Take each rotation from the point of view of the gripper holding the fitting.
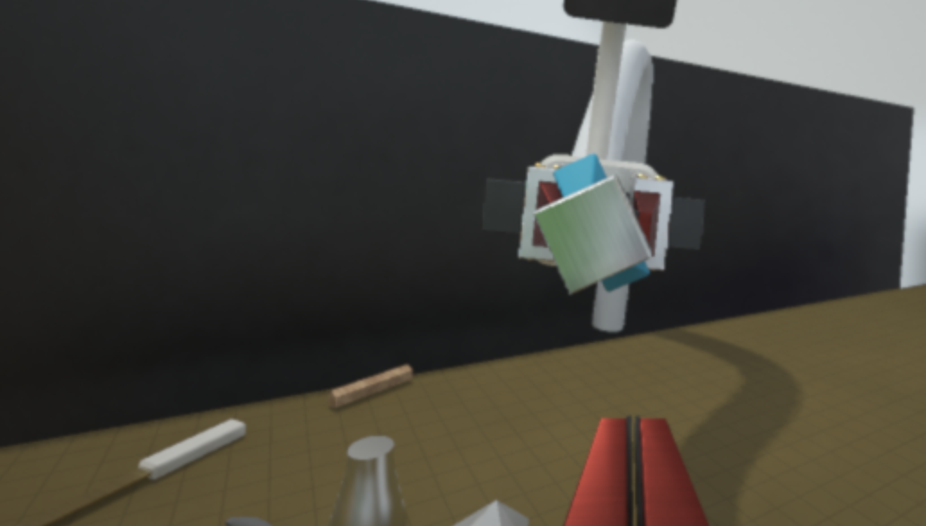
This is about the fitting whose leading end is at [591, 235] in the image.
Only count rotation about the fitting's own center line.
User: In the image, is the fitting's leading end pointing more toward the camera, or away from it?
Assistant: Toward

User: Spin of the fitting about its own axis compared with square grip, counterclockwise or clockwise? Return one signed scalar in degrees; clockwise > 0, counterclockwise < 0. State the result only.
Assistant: 30
